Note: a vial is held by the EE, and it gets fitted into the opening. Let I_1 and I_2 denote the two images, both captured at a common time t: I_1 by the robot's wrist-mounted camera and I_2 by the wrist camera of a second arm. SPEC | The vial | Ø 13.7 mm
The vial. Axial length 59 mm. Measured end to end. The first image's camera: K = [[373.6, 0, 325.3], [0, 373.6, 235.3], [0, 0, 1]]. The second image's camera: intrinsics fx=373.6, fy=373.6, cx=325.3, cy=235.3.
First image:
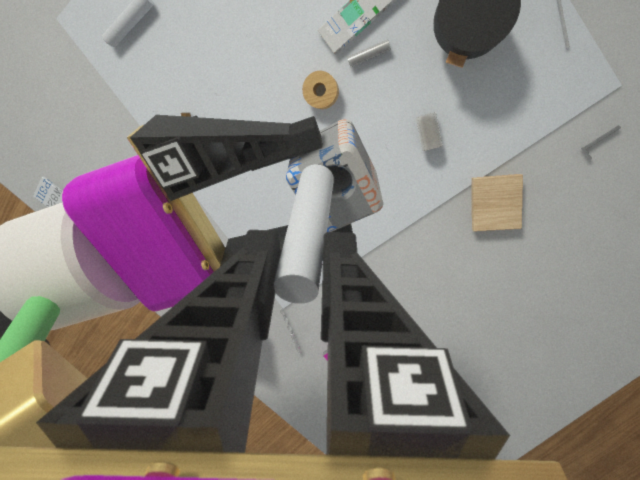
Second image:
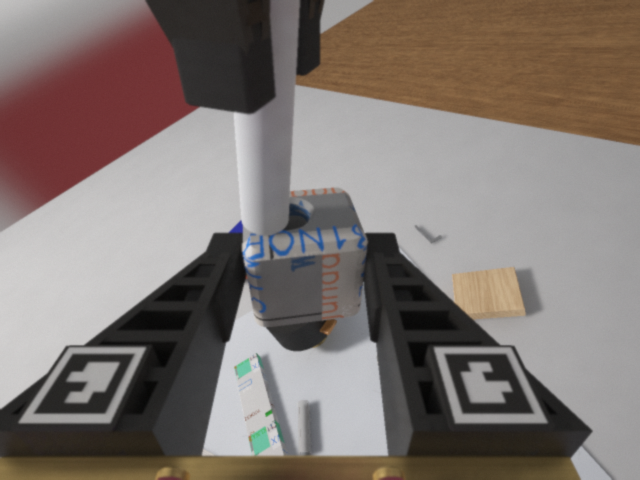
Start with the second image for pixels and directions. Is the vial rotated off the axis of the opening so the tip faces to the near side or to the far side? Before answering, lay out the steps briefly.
If it were straight, the vial would be seen about 54° from end-on
It's seen about 46° from end-on
Its rear end leans 54 - 46 = 8° to the near side, so its tip points to the far side
So: Far side

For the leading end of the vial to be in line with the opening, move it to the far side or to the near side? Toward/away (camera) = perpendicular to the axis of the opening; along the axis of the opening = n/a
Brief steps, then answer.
The second image: tip at [265, 220], opening at [285, 212]
The first image: tip at [317, 177], opening at [334, 183]
Let g be the gap along the axis, d the offset away from the second image's camera, and s the offset to the right in the second image
s ≈ -6.4 mm
In the second image it looks -2.1 mm out along the axis: 0.82 g + 0.58 d + 0.02 s = -2.1
In the first image it looks -7.2 mm across the axis (right is positive): 0.9 d + 0.43 s = -7.2
Solving: g = 1.1 mm, d = -4.9 mm
So: Far side

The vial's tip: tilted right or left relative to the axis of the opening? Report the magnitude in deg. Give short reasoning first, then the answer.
Tip at [265, 220]
30 mm back along its center line: [264, 130]
If it were straight, that would be at [254, 123]
The difference has a component of 9.7 px right
At about 4.15 px/mm, that's 9.7 / 4.15 = 2.3 mm
Its rear end leans asin(2.3 / 30) = 4° that way, so its tip points left
So: Left, 4°
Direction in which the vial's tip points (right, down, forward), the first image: [0.09, -0.68, 0.73]
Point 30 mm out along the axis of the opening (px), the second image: [279, 118]
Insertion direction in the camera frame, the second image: [-0.01, 0.78, 0.63]
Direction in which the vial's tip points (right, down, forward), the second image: [-0.11, 0.69, 0.71]
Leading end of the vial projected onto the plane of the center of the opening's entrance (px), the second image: [265, 223]
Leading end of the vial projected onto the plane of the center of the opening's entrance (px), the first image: [317, 176]

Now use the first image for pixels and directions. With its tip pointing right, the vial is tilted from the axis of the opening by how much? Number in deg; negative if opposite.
+4
